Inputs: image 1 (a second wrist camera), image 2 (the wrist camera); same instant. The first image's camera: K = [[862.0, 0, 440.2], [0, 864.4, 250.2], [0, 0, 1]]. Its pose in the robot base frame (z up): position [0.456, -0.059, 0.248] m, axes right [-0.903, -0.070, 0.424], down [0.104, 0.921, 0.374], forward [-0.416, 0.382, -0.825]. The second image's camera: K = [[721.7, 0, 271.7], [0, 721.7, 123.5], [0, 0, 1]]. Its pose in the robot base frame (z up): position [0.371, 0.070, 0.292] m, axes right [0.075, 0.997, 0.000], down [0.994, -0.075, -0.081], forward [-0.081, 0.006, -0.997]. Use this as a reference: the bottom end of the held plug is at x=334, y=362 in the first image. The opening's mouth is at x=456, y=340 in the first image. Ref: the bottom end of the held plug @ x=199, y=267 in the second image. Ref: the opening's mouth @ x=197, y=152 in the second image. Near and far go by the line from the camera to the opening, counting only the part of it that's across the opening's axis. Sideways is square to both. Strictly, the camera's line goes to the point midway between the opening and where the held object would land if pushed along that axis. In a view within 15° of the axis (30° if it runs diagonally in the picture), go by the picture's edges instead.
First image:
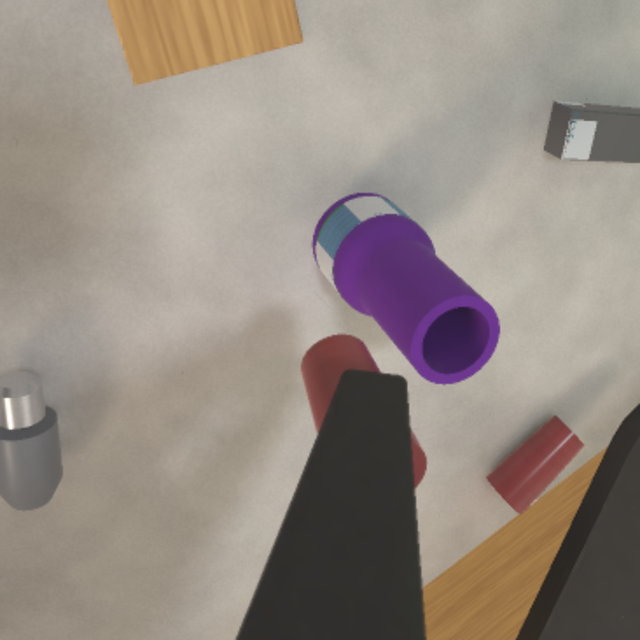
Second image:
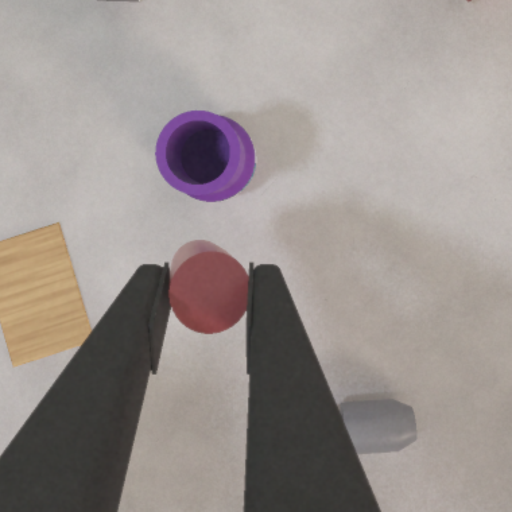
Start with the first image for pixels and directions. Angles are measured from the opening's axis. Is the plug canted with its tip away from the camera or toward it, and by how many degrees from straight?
Tip toward the camera, 6°

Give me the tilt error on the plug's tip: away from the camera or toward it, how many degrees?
Toward the camera, 6°

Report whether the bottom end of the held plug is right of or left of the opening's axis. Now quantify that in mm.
left, 26.8 mm

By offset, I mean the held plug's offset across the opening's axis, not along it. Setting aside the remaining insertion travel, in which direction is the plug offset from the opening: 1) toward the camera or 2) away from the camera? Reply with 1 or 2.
1

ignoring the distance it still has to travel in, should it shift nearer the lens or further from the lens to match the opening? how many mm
further from the lens, 21.5 mm

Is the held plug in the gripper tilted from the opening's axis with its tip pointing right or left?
right
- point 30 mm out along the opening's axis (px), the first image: x=512, y=400
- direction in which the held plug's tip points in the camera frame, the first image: [-0.35, -0.53, 0.77]
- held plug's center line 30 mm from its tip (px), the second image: x=207, y=286
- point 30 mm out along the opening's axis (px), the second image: x=186, y=147
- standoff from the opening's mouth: 3.0 mm
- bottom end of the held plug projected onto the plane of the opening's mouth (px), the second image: x=200, y=266
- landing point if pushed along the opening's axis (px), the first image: x=330, y=356

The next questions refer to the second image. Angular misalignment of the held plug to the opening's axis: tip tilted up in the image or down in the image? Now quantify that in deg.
up, 3°

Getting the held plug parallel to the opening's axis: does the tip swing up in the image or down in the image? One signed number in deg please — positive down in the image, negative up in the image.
+3
